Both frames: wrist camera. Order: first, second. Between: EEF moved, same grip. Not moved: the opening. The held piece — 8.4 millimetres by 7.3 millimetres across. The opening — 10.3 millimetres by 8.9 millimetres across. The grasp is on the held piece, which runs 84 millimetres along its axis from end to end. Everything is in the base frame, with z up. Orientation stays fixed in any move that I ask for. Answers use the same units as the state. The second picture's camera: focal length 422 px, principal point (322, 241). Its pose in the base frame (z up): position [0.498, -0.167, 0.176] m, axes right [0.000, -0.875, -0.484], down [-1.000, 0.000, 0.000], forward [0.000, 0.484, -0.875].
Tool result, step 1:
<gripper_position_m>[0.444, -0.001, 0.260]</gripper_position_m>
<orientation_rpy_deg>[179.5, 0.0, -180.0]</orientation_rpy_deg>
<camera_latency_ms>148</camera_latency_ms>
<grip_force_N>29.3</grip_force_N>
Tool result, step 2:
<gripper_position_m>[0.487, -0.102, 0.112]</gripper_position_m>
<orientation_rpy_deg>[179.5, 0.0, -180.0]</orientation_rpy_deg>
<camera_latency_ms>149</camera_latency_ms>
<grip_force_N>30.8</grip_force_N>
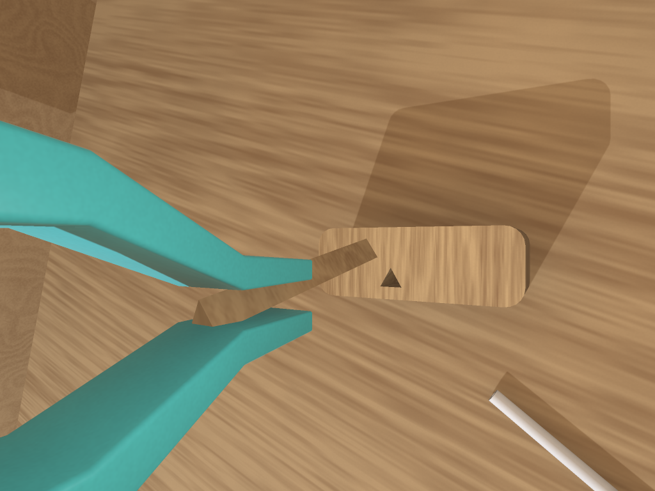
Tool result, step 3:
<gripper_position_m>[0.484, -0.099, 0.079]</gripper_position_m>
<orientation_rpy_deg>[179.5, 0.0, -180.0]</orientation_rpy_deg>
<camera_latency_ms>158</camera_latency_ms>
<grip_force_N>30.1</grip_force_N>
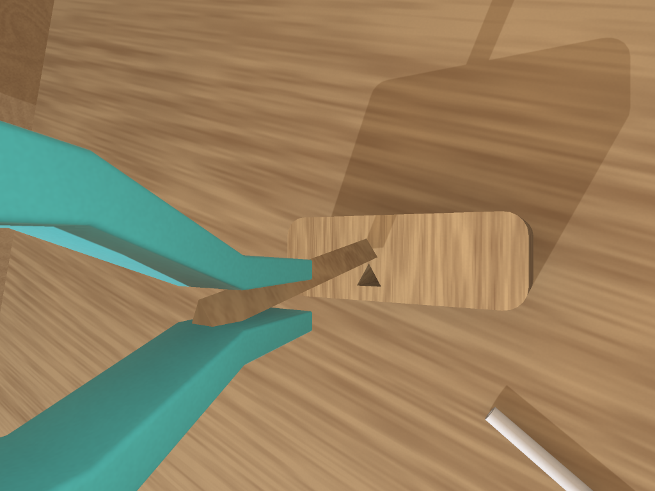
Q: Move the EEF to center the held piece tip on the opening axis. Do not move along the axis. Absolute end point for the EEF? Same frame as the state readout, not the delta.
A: [0.473, -0.099, 0.079]

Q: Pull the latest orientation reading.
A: [179.5, 0.0, -180.0]

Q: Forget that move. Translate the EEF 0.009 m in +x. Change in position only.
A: [0.009, 0.000, 0.000]

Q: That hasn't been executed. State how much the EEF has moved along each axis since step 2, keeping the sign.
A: [-0.003, 0.003, -0.033]
